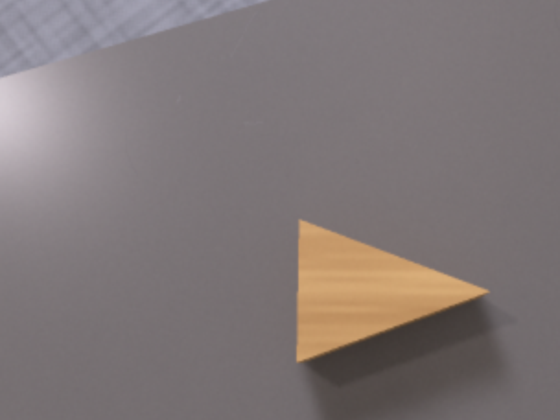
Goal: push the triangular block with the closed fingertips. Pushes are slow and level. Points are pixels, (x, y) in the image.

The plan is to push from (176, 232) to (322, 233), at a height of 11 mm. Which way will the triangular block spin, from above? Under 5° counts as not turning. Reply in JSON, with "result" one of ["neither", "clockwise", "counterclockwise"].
{"result": "clockwise"}
